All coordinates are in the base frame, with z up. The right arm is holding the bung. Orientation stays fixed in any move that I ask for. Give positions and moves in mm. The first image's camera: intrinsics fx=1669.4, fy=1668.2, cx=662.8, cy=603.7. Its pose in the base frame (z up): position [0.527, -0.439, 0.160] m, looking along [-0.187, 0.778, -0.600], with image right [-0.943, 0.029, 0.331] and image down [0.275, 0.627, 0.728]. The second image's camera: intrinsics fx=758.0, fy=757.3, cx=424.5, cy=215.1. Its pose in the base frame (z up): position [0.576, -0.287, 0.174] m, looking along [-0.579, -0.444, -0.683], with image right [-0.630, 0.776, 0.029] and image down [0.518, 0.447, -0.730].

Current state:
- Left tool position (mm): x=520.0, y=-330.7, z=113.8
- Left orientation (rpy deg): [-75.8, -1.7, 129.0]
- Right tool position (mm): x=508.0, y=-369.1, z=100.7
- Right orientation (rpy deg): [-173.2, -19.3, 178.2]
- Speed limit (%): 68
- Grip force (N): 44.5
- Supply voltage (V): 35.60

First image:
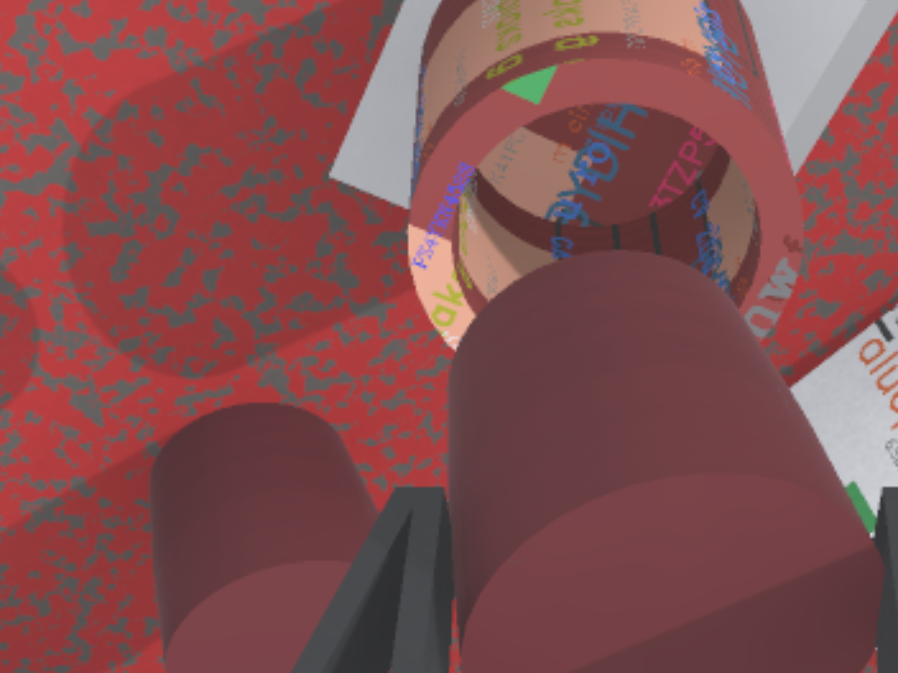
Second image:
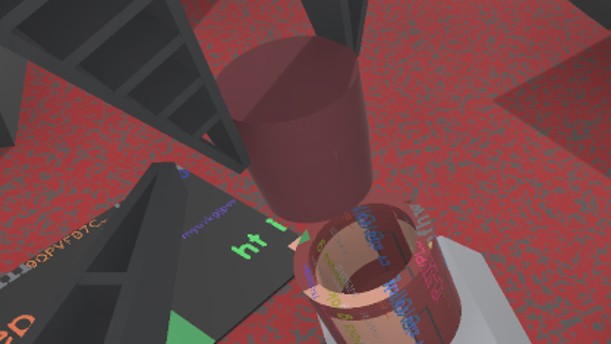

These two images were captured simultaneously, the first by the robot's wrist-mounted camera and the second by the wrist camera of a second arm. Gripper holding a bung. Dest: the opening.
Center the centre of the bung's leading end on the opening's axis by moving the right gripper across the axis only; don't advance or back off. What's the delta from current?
x=-1.1, y=1.4, z=0.5
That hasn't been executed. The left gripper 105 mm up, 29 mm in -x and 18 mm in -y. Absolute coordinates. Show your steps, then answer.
Now at x=520.0, y=-330.7, z=113.8
Move by x=-29.0, y=-18.0, z=105.0
x: 520.0 - 29.0 = 491.0
y: -330.7 - 18.0 = -348.7
z: 113.8 + 105.0 = 218.8
=> x=491.0, y=-348.7, z=218.8
